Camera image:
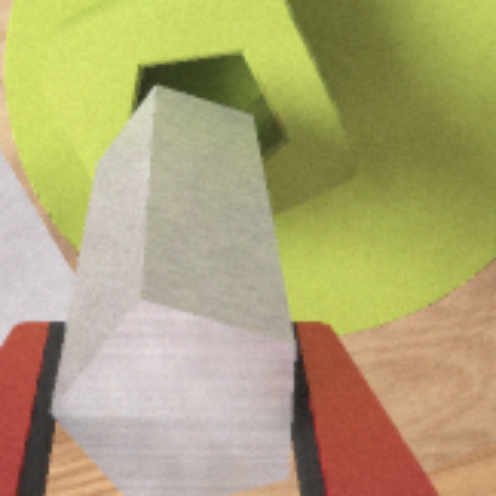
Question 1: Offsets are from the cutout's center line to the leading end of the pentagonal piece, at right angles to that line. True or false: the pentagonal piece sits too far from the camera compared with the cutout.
True
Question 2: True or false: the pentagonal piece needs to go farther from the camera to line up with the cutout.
False
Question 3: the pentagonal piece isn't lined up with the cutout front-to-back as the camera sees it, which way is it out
back, away from the camera
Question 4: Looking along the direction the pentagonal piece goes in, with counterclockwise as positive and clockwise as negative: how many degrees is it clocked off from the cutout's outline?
-26.5°
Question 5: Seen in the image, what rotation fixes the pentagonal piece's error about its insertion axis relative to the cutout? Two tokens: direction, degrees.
anticlockwise 26.5
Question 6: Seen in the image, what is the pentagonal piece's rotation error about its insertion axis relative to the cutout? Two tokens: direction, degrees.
clockwise 26.5
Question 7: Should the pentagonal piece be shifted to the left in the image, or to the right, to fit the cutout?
It should be shifted to the right.
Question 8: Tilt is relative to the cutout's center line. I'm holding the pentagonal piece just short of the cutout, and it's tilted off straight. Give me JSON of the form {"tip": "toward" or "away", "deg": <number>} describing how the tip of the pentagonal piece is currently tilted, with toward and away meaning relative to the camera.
{"tip": "away", "deg": 2.2}
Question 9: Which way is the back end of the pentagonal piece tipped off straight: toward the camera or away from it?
The back end is tipped toward the camera.
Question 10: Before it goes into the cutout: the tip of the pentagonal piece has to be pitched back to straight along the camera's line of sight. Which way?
Toward the lens
